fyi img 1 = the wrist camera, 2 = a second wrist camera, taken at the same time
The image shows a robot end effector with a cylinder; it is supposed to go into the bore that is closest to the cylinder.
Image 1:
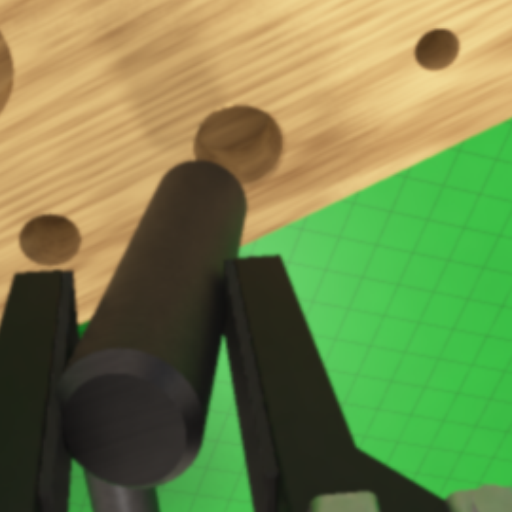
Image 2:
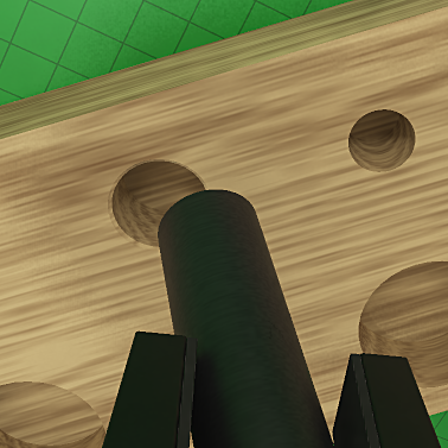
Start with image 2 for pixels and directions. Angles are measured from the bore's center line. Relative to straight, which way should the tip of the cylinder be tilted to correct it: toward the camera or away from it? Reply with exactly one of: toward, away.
away
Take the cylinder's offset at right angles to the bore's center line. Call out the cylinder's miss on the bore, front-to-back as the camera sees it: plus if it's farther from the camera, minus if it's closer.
-4.5 mm
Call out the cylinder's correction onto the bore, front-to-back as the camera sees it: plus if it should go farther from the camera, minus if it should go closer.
+4.5 mm
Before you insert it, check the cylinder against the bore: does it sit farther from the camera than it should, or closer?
Closer
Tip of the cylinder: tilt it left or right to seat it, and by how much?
Right by 12.9°
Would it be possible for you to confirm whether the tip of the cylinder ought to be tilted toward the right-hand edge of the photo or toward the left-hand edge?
It ought to be tilted toward the right-hand edge.
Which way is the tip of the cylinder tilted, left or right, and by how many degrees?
Left, 12.9 degrees
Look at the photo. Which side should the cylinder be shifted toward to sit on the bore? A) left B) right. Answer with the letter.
A
